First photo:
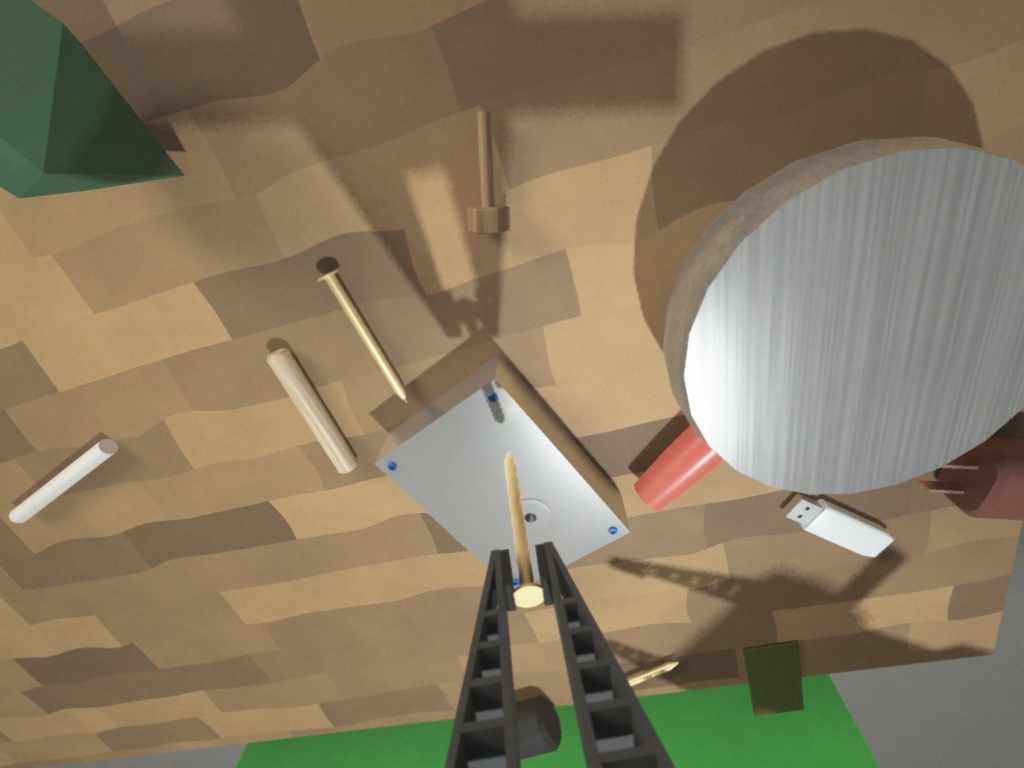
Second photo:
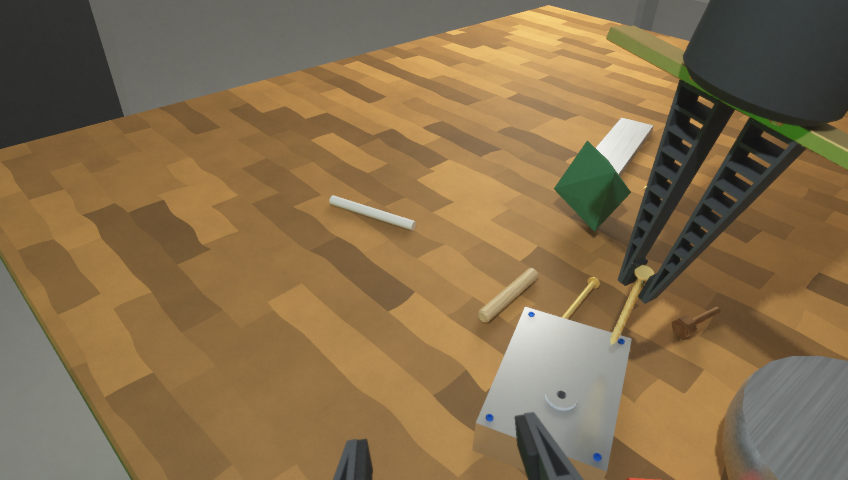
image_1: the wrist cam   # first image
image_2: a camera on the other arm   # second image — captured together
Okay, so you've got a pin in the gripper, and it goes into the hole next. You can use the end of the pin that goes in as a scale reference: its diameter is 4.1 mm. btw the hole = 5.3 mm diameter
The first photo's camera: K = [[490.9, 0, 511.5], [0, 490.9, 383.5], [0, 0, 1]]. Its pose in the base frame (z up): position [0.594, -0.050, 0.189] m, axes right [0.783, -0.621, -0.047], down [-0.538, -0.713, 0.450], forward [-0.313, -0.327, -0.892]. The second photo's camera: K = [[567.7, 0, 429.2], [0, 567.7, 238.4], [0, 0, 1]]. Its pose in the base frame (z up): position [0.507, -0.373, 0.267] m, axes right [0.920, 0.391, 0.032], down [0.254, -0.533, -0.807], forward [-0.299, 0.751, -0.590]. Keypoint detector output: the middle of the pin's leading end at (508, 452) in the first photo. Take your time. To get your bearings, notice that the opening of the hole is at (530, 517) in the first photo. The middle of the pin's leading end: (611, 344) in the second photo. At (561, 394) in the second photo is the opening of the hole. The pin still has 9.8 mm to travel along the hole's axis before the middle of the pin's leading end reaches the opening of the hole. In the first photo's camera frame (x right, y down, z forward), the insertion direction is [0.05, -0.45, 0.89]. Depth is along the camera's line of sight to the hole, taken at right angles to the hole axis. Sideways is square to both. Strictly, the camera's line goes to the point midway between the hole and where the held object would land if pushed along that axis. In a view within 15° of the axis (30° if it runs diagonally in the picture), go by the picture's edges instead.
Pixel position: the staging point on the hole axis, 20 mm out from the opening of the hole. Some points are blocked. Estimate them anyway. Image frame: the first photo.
(529, 552)

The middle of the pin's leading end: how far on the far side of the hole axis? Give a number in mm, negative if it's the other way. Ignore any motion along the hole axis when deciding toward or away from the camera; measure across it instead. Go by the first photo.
-40

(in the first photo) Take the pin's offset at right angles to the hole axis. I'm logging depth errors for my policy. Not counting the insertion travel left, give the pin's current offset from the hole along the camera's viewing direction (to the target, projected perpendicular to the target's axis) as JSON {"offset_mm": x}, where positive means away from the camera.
{"offset_mm": -40}

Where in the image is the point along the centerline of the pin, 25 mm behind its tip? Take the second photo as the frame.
(623, 317)

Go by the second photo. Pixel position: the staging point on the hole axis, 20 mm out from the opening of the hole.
(568, 369)

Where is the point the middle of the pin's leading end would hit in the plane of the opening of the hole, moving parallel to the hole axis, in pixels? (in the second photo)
(607, 356)

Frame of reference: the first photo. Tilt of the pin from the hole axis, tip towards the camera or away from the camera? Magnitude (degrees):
4.3° towards

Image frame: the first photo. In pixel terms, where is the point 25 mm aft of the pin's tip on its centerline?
(515, 499)

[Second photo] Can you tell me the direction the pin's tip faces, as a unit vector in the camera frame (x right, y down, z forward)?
[-0.03, 0.70, 0.71]

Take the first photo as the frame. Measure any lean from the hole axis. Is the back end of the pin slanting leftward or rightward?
It slants rightward.

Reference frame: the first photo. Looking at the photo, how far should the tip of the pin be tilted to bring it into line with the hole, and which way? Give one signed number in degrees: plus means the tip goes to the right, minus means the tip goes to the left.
8.5°

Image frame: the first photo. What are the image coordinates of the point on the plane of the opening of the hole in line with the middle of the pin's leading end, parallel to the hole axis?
(509, 437)

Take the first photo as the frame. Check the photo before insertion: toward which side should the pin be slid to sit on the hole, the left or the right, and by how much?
The right, 10 mm

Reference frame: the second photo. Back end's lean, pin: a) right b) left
a

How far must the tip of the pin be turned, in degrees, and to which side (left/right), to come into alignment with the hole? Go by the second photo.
3.8 degrees, right
